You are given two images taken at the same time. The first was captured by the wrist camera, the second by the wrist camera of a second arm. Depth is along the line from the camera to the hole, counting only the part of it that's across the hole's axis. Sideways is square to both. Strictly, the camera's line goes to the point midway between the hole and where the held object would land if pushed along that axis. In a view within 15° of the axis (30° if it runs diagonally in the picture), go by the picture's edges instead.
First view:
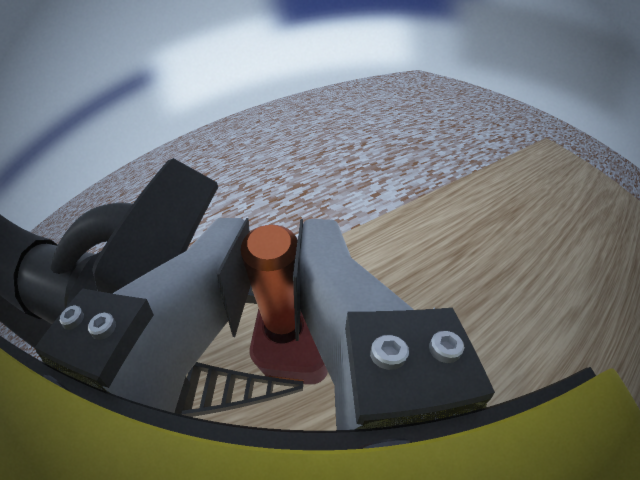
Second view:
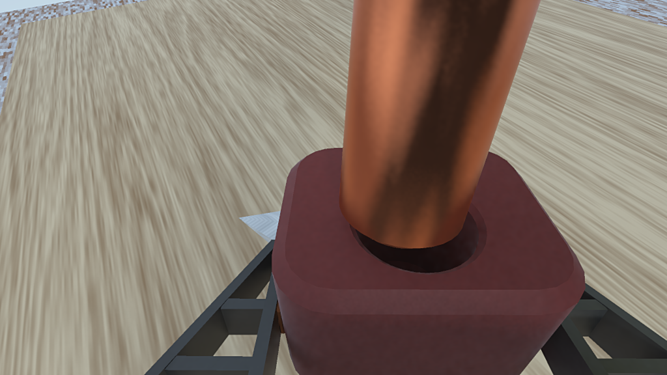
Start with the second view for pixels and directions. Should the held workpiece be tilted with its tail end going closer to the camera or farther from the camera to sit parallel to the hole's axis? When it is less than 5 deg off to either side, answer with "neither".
Closer
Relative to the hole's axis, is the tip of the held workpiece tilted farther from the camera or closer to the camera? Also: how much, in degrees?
6.4 deg closer
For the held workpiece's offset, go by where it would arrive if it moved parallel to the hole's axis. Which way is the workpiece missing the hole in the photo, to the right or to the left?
It's missing it to the left.
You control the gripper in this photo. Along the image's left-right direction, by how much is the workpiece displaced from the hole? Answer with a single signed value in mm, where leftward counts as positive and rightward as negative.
+2.2 mm
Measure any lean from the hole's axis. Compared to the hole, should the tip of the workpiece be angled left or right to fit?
Right.
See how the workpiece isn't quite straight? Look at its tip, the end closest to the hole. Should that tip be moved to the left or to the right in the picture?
Right
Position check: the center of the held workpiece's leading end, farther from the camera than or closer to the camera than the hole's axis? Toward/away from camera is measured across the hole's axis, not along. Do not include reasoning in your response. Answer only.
Closer
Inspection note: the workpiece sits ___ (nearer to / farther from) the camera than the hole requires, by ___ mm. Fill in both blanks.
Nearer to, 1.2 mm
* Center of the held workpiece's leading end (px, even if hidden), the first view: [281, 318]
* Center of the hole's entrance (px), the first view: [282, 324]
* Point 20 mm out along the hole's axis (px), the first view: [273, 299]
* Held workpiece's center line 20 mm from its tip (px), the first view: [277, 295]
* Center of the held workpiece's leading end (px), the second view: [397, 217]
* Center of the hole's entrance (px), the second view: [415, 218]
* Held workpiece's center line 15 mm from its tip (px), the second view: [421, 97]
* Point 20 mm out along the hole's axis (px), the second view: [447, 54]
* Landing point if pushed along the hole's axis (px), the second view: [397, 222]
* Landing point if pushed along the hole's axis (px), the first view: [282, 319]
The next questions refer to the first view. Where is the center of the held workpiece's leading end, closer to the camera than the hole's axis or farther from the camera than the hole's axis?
Farther
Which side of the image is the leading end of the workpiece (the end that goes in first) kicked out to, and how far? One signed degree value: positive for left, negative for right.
3.4°
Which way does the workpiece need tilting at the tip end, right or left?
Right
